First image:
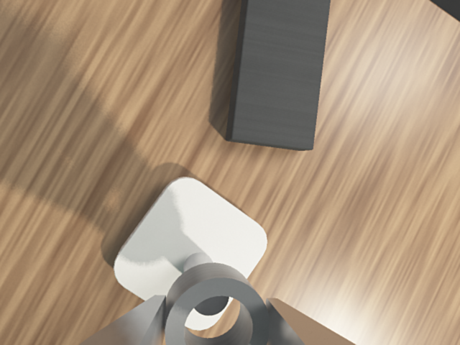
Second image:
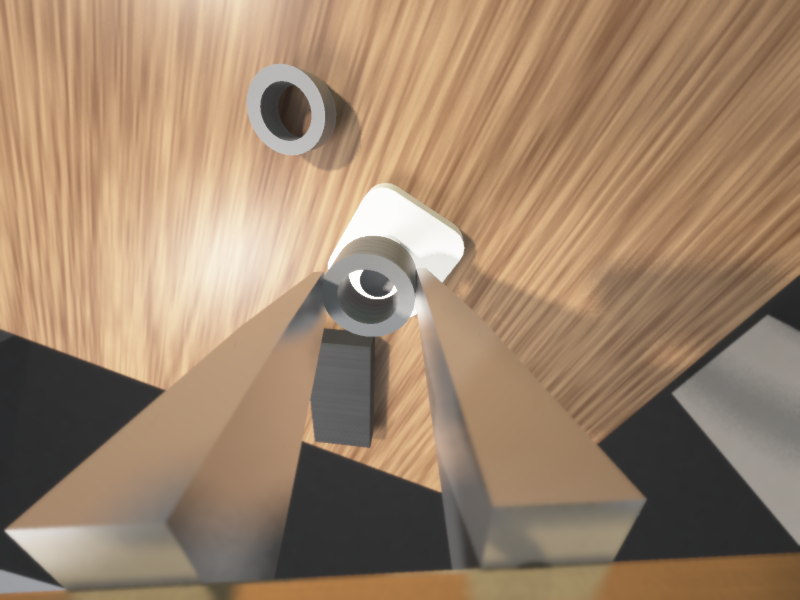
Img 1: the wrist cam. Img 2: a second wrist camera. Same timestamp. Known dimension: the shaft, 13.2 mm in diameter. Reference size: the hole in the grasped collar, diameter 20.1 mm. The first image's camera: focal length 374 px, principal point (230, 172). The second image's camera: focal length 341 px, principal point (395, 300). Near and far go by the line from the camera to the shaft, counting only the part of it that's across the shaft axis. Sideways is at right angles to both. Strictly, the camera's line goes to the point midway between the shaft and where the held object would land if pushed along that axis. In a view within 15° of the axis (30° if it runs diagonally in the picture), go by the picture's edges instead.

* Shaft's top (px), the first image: (210, 296)
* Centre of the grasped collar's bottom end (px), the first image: (210, 308)
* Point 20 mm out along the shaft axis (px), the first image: (220, 321)
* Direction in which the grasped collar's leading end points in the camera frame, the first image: [-0.19, -0.02, 0.98]
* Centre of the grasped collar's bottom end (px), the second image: (375, 275)
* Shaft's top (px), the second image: (376, 281)
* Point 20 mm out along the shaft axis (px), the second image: (367, 308)
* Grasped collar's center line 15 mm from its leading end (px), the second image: (368, 294)
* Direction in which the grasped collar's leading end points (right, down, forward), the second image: [0.10, -0.49, 0.87]
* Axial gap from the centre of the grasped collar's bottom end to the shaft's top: 1.3 mm
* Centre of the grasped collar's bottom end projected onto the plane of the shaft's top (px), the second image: (376, 273)
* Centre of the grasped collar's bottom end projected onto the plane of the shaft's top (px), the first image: (210, 306)

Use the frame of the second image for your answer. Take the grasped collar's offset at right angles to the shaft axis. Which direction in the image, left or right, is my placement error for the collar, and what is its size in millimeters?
Left, 1.2 mm

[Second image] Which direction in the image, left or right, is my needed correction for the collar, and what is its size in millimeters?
Right, 1.2 mm

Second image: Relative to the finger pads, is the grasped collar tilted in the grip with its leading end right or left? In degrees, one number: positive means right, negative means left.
7

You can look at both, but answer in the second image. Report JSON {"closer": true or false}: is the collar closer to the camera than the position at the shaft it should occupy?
{"closer": true}

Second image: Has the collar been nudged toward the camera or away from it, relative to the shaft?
Toward it
